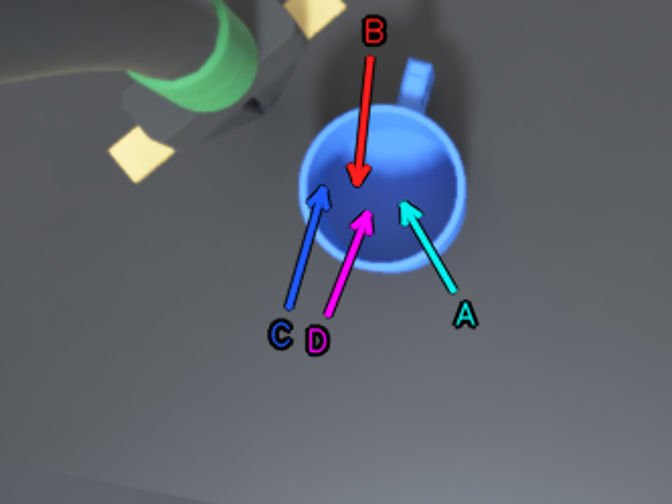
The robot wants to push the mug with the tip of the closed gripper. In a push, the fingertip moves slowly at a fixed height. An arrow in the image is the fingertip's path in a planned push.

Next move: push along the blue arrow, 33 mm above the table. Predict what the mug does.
It slides, and turns clockwise by about 25° (seen from above).
